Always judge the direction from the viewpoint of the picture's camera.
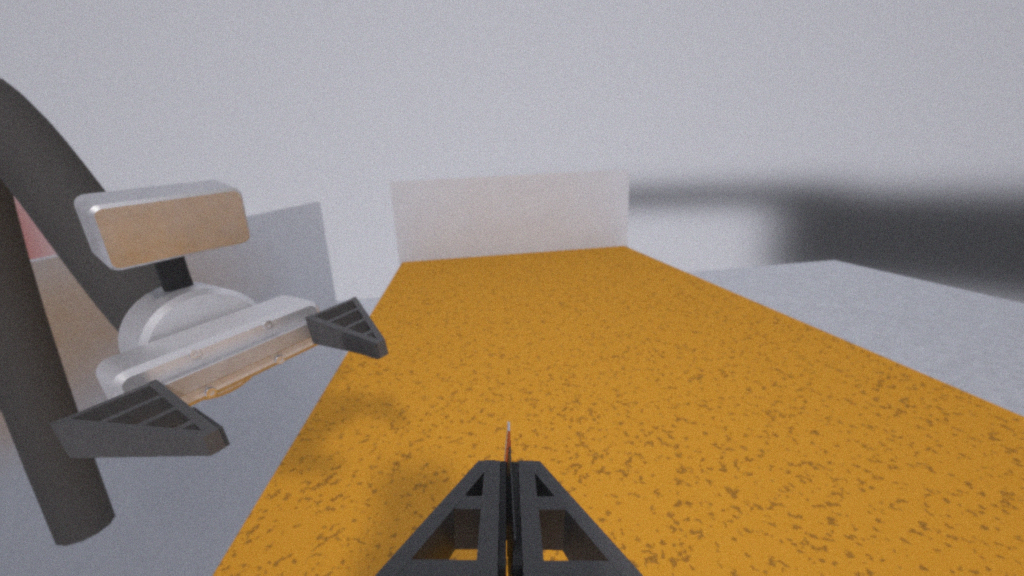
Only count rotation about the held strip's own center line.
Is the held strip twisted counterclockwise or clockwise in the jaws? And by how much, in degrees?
4 degrees clockwise
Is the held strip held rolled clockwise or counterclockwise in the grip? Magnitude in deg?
4 degrees clockwise
